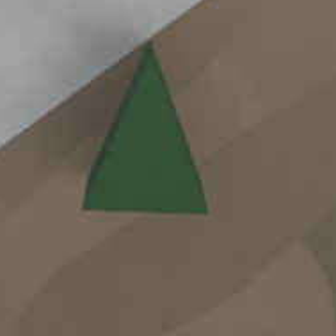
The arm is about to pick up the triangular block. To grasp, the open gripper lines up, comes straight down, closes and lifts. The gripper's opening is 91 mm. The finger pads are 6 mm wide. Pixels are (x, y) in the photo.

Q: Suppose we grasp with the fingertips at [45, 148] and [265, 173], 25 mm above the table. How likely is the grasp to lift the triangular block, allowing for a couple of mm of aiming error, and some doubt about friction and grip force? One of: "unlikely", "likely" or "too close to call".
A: likely
